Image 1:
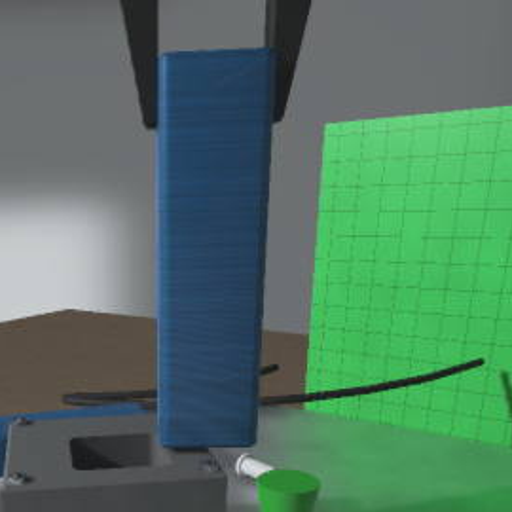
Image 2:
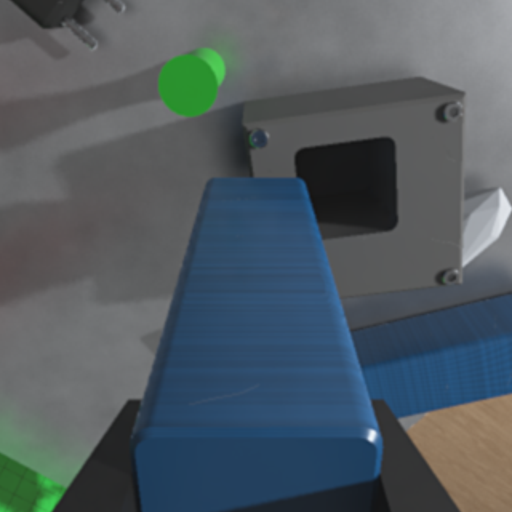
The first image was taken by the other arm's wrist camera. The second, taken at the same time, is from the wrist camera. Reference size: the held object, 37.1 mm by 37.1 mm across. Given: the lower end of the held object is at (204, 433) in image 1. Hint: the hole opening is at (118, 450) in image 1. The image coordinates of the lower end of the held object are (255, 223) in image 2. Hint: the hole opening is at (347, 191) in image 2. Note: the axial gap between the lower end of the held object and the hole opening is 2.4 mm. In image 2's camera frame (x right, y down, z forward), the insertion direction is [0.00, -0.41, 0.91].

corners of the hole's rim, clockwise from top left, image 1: (68, 437), (157, 432), (174, 464), (73, 471)
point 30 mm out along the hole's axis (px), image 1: (116, 376)
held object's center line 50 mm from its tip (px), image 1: (206, 308)
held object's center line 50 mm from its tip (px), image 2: (255, 283)
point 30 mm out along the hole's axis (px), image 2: (361, 218)
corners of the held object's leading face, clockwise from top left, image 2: (207, 179), (302, 179), (299, 265), (211, 265)
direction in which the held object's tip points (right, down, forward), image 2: [0.00, -0.41, 0.91]
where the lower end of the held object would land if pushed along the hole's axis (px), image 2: (255, 221)
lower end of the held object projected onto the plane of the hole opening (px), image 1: (204, 438)
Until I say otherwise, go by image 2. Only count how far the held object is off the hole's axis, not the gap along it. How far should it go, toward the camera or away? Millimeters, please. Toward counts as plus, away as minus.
+3 mm
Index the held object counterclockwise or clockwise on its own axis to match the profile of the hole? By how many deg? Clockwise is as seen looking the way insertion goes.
counterclockwise, 8°
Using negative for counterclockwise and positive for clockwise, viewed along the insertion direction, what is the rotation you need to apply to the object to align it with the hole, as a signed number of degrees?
-8°
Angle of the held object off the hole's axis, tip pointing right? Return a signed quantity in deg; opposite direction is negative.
0
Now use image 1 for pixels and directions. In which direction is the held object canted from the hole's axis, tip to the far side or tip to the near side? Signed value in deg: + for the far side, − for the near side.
0
